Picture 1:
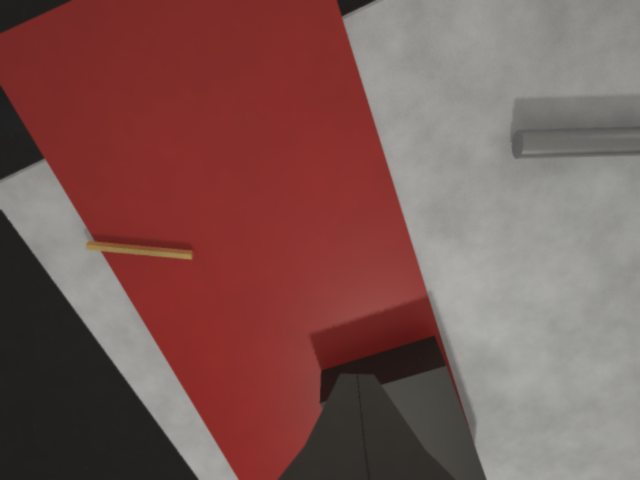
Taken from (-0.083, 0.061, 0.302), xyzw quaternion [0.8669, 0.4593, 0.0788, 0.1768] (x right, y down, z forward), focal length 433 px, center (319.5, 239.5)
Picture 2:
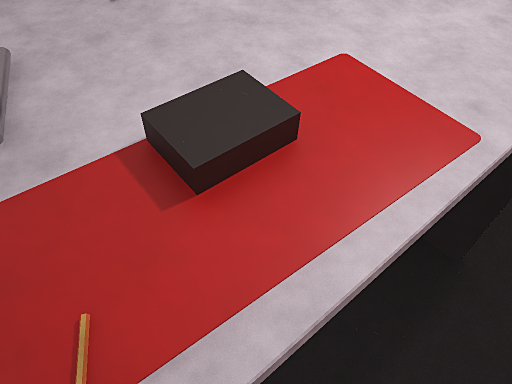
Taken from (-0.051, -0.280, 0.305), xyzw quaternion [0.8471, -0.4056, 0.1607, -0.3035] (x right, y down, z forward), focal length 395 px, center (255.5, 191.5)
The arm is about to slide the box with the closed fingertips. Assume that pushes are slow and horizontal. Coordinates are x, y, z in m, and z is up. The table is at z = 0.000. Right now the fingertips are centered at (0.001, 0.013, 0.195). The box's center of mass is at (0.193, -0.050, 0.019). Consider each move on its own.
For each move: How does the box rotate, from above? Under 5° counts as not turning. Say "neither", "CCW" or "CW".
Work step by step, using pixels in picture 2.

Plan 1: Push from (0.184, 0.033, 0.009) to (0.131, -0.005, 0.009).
Center of mass: (222, 126)
Path: (164, 108) to (153, 145)
Looking along the push, its line passes 0.072 m right of the center of mass.
Pushing on the right turns it counterclockwise.
Answer: CCW

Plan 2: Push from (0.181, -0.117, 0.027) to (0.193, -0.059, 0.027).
Center of mass: (222, 126)
Path: (264, 155) to (228, 124)
Looking along the push, its line passes 0.003 m right of the center of mass.
That leaves almost no lever to turn it.
Answer: neither
